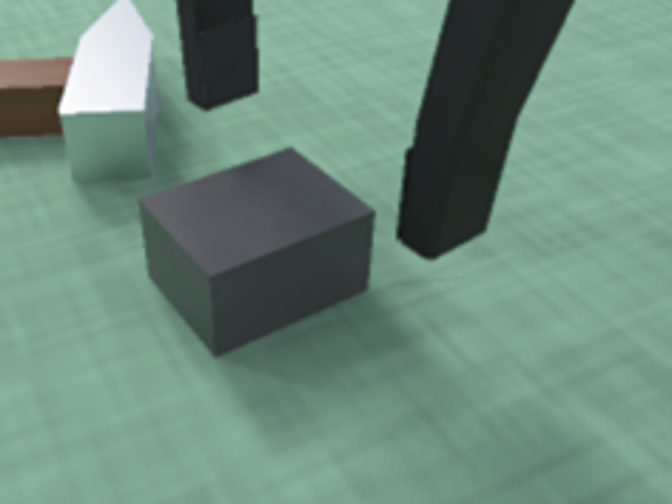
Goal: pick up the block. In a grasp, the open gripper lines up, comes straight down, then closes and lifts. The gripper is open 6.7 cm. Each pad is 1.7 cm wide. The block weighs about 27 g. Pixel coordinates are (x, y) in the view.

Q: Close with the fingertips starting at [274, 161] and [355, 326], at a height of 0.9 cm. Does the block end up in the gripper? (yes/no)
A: yes
